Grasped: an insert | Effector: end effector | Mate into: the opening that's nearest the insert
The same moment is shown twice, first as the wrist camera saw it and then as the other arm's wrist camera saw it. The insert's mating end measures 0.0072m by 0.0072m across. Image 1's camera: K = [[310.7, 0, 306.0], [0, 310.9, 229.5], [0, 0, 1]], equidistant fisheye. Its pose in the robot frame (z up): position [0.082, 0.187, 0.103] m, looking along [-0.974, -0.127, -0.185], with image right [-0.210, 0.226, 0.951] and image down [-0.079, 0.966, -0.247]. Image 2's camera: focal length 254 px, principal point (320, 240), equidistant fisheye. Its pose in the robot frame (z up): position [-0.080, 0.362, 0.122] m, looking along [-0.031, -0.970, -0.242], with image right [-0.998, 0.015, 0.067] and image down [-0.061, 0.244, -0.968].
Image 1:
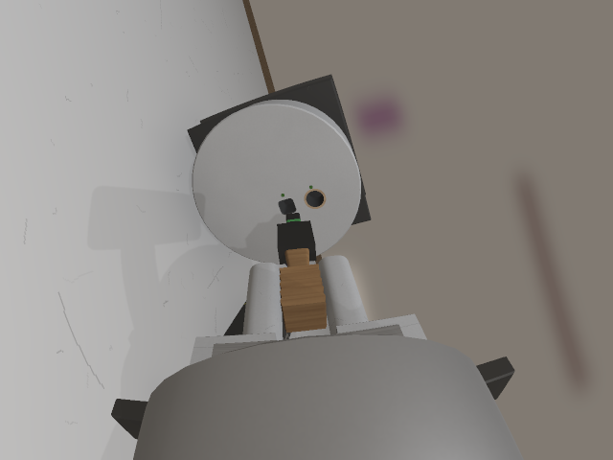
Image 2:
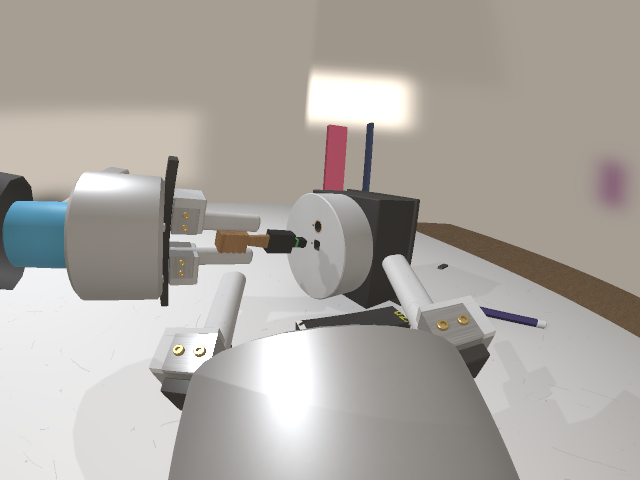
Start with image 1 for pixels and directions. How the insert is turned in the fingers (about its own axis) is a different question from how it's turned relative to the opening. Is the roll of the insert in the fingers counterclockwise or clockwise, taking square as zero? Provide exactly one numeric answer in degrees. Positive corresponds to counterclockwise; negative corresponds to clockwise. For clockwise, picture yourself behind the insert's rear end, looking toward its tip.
0
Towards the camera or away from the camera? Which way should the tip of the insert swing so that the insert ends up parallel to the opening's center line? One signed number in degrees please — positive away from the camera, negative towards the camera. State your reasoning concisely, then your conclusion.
If it were straight, the insert would be seen about 27° from end-on
It's seen about 26° from end-on
Its rear end leans 27 - 26 = 1° towards the camera, so its tip points away from the camera
Answer: -1
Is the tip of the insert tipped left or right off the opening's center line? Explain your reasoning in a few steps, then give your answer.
Tip at (293, 218)
50 mm back along its center line: (299, 275)
If it were straight, that would be at (281, 275)
The difference has a component of 17.3 px right
At about 2.61 px/mm, that's 17.3 / 2.61 = 6.6 mm
Its rear end leans asin(6.6 / 50) = 8° that way, so its tip points left
Answer: Left
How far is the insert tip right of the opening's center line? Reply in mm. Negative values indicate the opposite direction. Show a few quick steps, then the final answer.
Tip at (293, 218), opening at (287, 206)
Gap along the axis ≈ 13.5 mm
Pushed straight in, it lands at (295, 207)
Its miss has a component of 8.0 px right
Scale that way ≈ 1.78 px/mm
Offset = 8.0 / 1.78 = 4.5 mm
Answer: 4.5
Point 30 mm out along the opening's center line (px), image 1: (280, 232)
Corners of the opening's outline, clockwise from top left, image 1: (277, 202), (291, 198), (296, 211), (282, 214)
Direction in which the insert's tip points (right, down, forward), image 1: [-0.09, -0.47, 0.88]
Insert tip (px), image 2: (304, 242)
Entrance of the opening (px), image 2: (316, 245)
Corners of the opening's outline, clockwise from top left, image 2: (314, 239), (319, 241), (319, 250), (313, 248)
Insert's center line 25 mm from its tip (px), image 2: (278, 241)
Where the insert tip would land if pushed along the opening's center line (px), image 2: (318, 241)
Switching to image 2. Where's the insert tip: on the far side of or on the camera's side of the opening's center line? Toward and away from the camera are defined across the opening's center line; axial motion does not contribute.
Camera's side
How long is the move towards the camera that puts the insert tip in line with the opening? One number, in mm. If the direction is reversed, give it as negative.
-2.9
